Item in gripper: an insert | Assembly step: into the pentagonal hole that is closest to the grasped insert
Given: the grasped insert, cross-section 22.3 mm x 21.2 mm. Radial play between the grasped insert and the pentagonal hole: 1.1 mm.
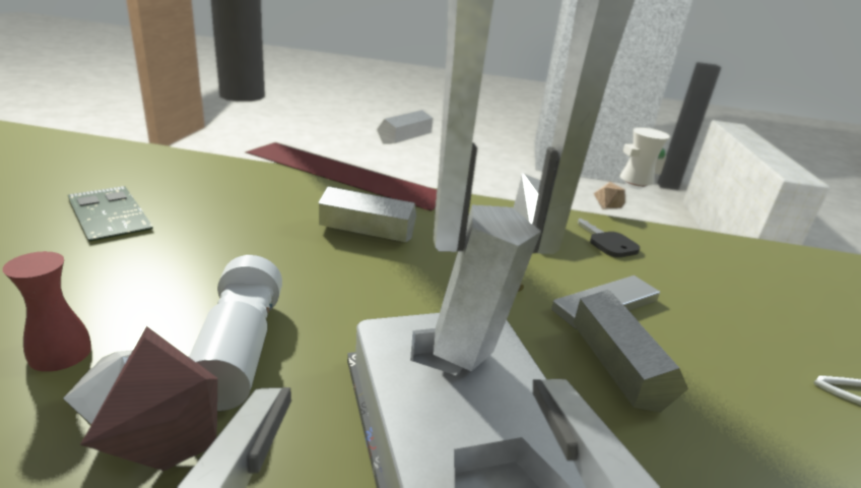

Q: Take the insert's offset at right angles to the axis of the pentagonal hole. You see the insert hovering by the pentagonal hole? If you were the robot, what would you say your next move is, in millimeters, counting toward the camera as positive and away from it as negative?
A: -2 mm
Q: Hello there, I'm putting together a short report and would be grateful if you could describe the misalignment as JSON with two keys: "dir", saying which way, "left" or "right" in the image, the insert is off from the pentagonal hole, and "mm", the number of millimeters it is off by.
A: {"dir": "right", "mm": 6}
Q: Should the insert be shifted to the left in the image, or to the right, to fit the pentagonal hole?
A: It should be shifted to the left.
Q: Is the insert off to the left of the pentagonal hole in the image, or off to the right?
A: It's off to the right.
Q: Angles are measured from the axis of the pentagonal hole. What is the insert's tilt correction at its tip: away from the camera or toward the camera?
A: The tip needs 4° toward the camera.
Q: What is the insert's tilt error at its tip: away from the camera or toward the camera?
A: The tip is off by 4° away from the camera.
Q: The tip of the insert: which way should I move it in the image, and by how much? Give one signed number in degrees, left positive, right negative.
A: -7°
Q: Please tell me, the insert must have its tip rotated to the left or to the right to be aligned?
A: To the right.
